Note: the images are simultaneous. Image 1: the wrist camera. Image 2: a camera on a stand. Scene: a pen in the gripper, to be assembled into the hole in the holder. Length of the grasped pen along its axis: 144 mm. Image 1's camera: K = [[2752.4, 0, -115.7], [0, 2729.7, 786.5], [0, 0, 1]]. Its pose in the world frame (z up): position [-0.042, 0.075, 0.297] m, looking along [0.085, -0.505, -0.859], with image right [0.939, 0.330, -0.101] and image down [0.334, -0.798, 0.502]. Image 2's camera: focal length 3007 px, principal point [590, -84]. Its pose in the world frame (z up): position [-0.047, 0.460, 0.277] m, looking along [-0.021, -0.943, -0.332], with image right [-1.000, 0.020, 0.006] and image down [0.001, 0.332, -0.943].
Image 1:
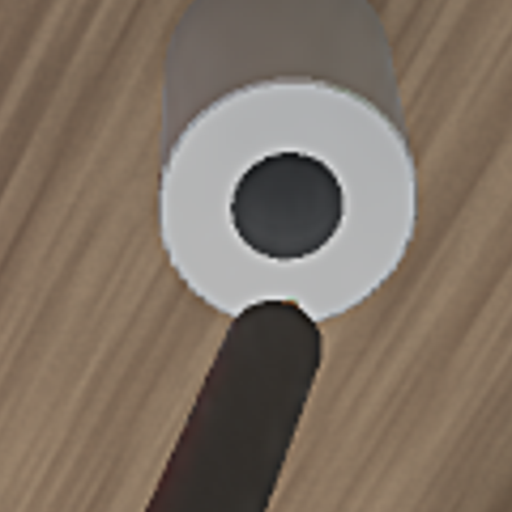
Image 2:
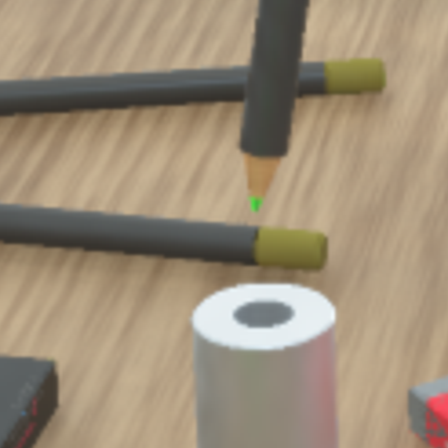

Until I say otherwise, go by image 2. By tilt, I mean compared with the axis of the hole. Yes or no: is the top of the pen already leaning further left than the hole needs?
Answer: no
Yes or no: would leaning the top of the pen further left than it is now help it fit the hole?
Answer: yes
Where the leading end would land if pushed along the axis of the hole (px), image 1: [287, 236]
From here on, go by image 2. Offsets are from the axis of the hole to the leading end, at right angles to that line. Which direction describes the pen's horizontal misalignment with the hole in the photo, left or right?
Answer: Left
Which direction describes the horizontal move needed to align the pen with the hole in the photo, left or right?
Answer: Right
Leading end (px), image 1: [292, 302]
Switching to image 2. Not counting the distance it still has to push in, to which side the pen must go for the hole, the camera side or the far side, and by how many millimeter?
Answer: To the camera side, 3 mm.
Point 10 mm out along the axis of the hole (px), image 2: [261, 260]
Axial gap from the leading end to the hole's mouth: 18 mm
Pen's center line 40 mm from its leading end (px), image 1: [218, 482]
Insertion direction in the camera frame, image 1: [0.10, -0.50, 0.86]
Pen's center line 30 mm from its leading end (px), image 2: [278, 43]
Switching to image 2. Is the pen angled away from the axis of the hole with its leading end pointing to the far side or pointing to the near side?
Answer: Near side
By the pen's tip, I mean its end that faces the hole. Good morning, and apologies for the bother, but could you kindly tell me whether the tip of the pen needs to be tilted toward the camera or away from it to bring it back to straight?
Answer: Away
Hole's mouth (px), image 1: [287, 206]
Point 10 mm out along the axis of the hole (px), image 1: [290, 241]
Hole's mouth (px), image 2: [263, 313]
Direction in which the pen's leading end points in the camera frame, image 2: [-0.16, 0.95, 0.27]
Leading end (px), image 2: [254, 211]
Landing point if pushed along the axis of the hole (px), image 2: [258, 306]
